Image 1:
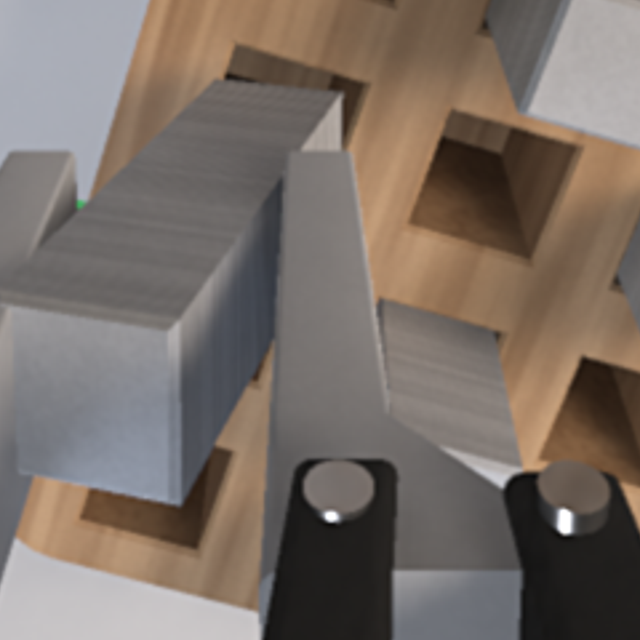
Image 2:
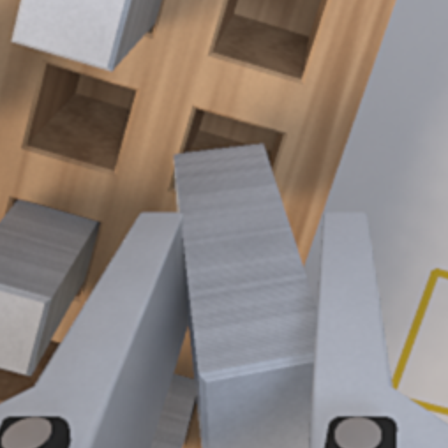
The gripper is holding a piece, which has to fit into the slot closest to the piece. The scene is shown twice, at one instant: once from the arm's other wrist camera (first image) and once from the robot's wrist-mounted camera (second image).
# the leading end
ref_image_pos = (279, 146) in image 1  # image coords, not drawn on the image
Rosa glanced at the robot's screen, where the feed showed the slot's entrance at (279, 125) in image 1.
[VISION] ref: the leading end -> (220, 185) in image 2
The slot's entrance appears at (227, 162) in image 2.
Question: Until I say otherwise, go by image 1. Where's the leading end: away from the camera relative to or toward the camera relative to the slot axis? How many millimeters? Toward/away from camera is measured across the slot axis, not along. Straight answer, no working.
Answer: Toward, 1.1 mm
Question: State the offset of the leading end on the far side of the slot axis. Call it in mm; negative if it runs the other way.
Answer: -1.1
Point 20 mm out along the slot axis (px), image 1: (273, 206)
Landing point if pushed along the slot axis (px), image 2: (226, 167)
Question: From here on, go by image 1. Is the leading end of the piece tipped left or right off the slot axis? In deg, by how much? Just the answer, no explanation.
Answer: Right, 15 degrees
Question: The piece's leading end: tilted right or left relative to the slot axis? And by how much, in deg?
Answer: Right, 15 degrees
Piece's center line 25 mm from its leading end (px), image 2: (237, 268)
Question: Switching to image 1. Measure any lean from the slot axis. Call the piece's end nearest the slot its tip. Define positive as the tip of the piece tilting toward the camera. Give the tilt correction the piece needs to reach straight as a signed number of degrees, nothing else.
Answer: 5
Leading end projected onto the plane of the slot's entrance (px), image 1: (281, 118)
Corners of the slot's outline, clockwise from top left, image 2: (195, 109), (283, 135), (257, 214), (171, 189)
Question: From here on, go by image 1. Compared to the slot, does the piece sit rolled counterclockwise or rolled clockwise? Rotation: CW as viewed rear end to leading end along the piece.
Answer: Counterclockwise
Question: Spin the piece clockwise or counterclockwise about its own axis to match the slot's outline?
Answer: Clockwise
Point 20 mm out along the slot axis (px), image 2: (210, 212)
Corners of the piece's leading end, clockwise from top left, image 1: (223, 83), (337, 95), (335, 209), (223, 194)
